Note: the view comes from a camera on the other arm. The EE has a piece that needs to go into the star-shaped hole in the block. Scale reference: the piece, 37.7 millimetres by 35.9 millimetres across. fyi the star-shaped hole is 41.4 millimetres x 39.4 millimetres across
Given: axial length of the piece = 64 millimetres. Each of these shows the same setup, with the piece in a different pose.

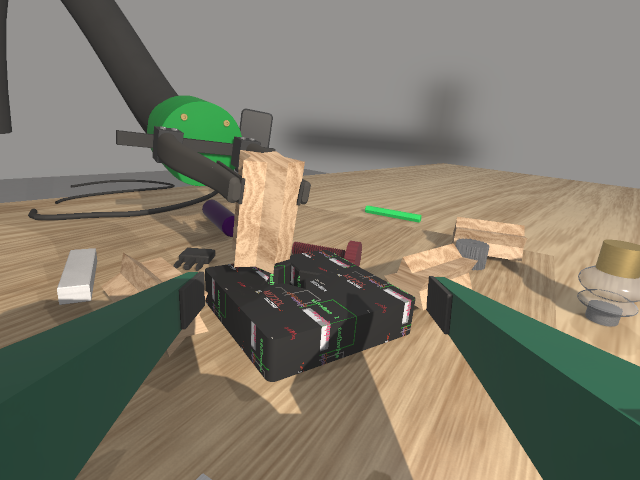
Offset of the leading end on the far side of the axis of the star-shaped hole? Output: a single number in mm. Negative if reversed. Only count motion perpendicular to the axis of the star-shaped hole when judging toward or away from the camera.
-5.2
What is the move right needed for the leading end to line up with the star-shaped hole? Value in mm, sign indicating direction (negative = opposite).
18.4
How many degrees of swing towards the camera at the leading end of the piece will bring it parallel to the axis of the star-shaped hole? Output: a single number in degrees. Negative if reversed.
8
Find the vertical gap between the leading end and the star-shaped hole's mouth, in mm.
13.1 mm

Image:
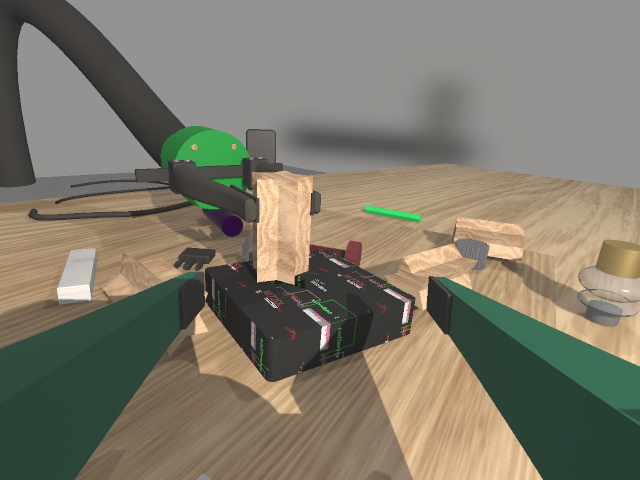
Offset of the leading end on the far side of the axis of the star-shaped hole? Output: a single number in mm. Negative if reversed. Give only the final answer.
1.0
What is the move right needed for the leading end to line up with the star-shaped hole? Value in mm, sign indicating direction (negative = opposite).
5.2
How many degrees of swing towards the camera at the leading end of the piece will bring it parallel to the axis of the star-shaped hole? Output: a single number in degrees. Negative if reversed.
2
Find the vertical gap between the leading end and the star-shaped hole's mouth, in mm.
1.1 mm

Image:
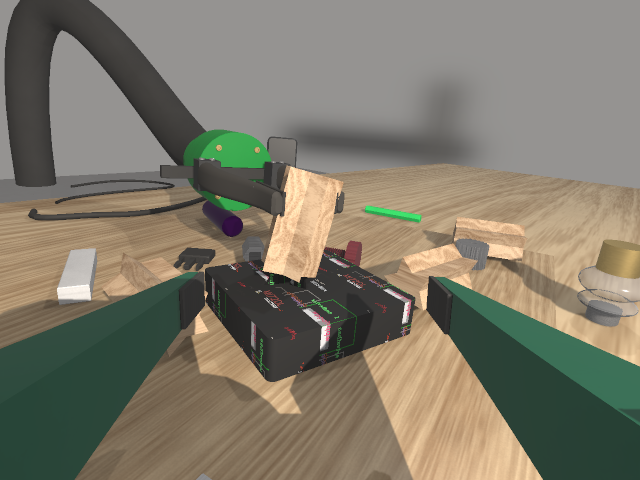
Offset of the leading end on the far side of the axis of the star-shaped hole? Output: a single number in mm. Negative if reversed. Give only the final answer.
-5.7
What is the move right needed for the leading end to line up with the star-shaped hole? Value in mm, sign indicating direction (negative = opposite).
0.7
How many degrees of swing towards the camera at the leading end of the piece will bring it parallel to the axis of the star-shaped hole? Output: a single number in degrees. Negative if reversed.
-7
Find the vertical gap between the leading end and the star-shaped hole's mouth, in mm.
5.3 mm

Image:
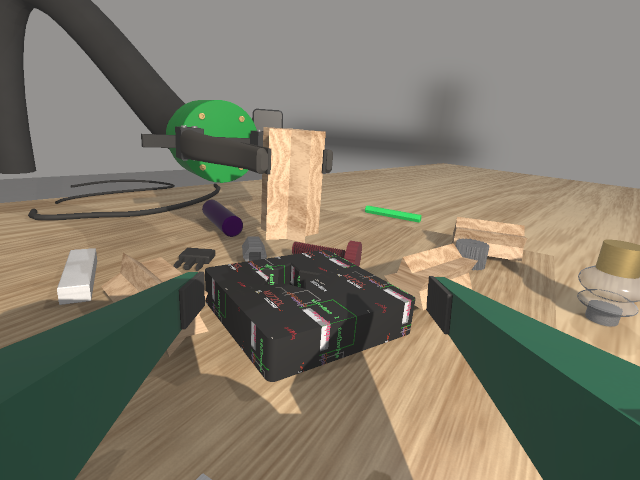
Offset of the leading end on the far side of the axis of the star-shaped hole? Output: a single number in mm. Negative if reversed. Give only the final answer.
0.8
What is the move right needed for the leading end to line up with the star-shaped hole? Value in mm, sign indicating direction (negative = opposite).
0.5
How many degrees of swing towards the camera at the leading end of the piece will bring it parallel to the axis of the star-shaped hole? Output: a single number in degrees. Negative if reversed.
0
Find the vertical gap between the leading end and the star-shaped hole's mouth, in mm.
28.2 mm

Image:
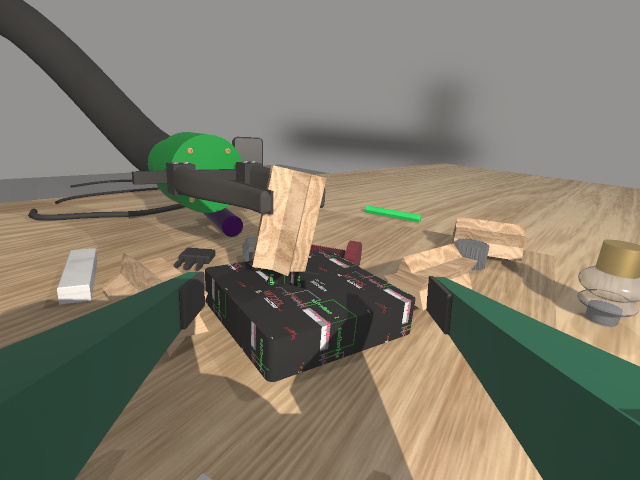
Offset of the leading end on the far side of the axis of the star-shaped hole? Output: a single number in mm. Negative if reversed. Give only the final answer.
4.5
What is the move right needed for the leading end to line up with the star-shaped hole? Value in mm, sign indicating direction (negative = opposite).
7.4
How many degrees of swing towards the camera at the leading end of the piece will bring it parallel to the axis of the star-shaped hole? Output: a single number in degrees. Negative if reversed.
-8
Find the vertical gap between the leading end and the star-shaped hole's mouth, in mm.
4.0 mm

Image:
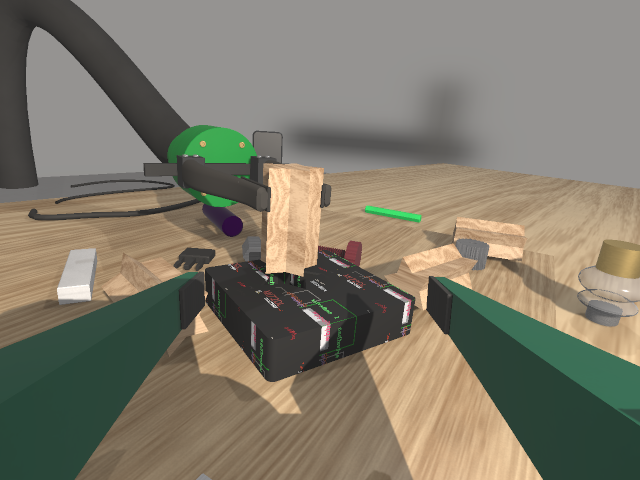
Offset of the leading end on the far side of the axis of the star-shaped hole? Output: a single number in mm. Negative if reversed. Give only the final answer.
0.0
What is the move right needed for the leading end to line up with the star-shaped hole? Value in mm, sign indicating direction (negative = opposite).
0.0
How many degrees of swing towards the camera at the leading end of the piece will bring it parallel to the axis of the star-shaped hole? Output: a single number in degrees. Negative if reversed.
0
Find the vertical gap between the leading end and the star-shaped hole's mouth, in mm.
6.7 mm

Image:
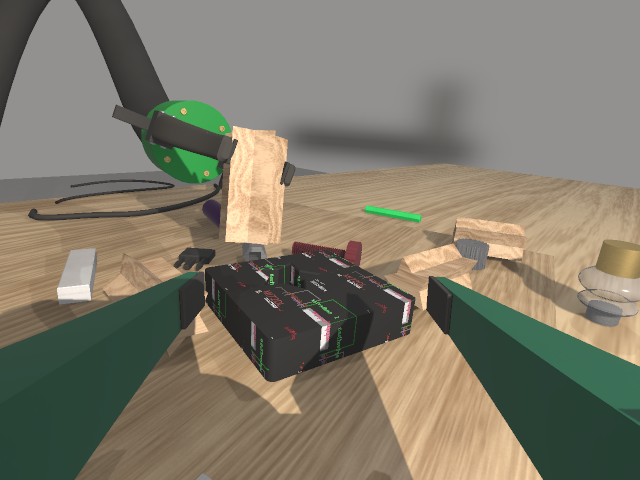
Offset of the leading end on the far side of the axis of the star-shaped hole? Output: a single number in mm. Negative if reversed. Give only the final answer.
-10.4
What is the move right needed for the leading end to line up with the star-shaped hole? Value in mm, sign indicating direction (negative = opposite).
24.6
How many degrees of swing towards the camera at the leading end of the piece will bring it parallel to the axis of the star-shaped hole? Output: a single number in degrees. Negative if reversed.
-15
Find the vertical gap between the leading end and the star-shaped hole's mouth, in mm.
25.8 mm

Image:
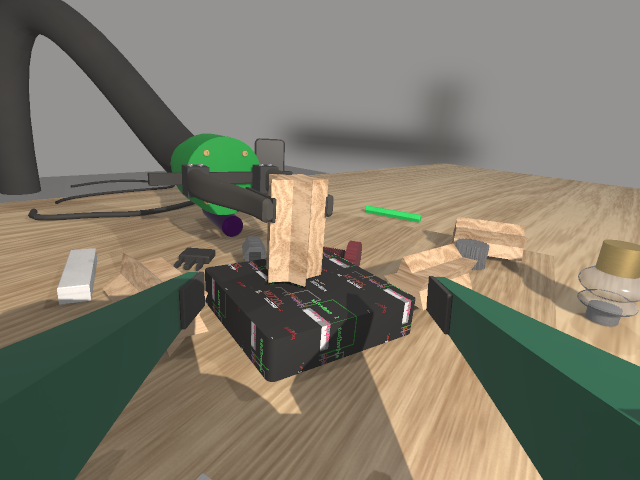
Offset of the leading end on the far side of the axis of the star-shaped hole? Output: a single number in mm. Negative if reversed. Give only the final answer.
0.4
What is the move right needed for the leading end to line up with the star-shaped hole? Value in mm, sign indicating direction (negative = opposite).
-2.9
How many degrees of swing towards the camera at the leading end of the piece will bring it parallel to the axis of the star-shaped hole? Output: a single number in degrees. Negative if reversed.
0
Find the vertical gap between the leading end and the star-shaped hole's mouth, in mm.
0.1 mm
